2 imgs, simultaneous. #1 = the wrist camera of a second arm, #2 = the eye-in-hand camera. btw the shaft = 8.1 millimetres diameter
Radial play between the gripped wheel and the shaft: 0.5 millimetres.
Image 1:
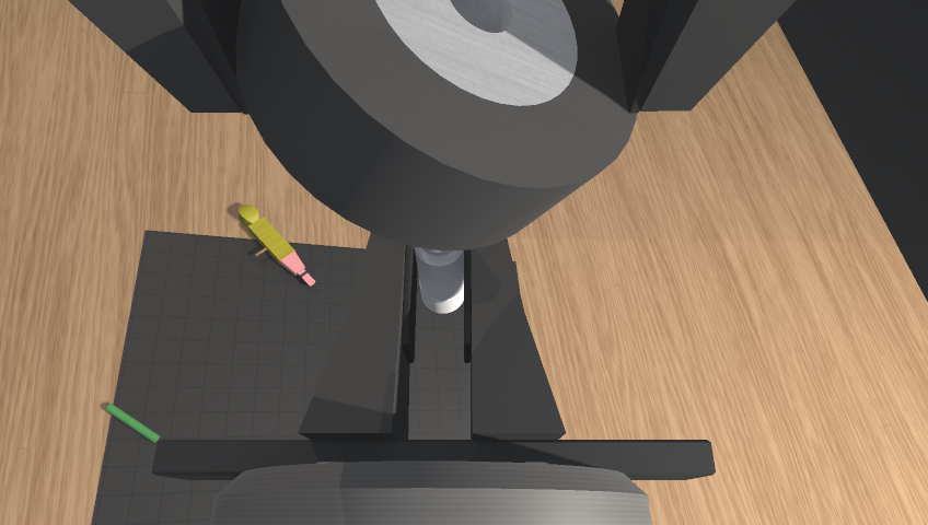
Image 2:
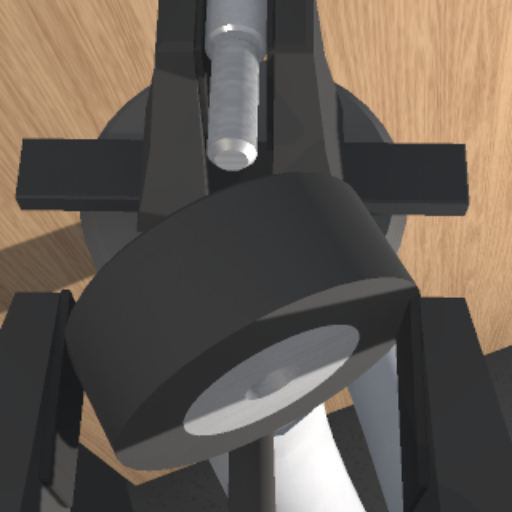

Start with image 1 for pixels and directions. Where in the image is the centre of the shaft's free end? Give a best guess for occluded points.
[434, 182]
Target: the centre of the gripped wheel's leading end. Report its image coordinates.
[415, 93]
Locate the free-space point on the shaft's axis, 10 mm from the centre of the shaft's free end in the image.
[431, 147]
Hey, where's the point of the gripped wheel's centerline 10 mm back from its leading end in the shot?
[447, 47]
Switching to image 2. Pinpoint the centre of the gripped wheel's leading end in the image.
[216, 282]
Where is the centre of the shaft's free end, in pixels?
[231, 160]
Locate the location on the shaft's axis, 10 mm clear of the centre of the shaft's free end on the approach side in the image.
[229, 213]
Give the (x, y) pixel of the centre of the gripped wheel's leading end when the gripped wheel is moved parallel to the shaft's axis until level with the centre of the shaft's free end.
[221, 159]
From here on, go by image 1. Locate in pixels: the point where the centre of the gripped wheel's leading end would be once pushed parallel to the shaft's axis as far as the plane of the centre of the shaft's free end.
[425, 181]
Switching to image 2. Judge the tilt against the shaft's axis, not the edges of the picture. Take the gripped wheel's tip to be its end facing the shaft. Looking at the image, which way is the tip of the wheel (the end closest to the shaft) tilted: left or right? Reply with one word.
left
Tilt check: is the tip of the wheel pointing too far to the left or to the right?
left
